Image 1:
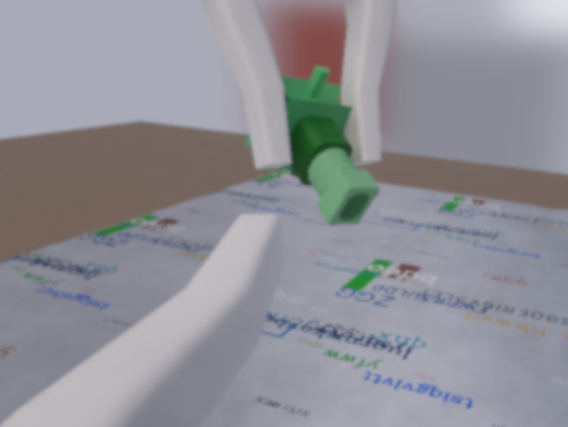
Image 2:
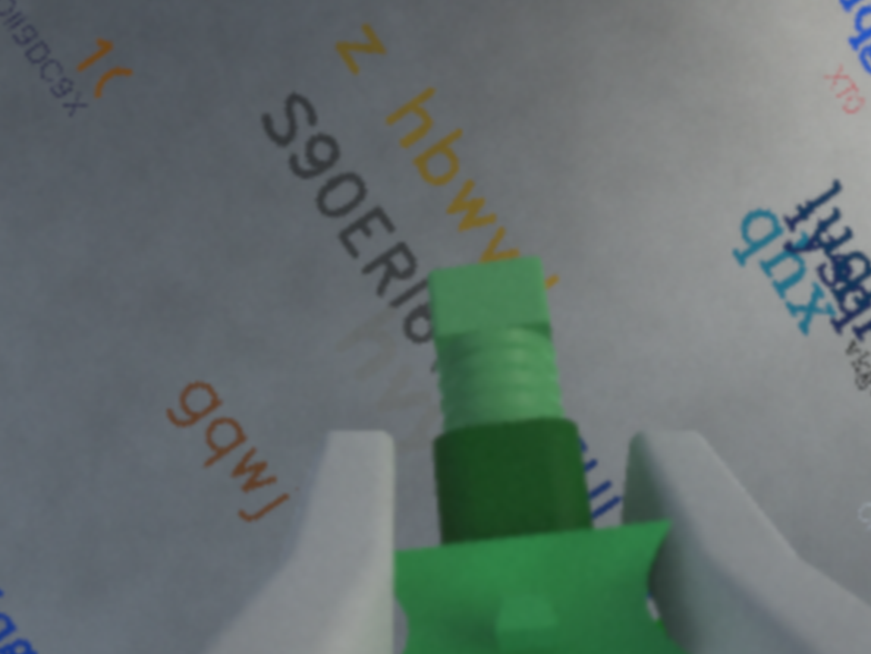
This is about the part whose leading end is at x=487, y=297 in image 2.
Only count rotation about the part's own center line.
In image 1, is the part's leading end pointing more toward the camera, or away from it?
toward
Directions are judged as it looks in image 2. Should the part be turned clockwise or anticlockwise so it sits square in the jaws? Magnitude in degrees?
9° clockwise
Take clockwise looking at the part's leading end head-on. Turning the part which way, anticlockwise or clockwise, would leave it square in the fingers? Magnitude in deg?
9° anticlockwise
